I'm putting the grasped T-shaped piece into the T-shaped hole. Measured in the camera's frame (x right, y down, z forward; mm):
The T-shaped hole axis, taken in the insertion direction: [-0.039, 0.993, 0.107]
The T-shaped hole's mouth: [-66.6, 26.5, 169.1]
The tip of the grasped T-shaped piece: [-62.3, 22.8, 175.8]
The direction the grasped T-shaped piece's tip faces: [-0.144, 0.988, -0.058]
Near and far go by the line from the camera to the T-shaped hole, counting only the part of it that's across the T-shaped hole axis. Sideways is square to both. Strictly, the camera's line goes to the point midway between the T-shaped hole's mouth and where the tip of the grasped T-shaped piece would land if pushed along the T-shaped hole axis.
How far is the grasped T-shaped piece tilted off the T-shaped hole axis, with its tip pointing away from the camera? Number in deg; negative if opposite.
-7
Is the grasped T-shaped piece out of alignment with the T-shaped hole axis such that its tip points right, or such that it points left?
Left
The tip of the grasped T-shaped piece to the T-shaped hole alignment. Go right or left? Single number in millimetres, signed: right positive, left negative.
-6.4
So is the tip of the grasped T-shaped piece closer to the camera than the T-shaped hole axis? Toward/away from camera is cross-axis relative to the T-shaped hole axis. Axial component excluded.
No
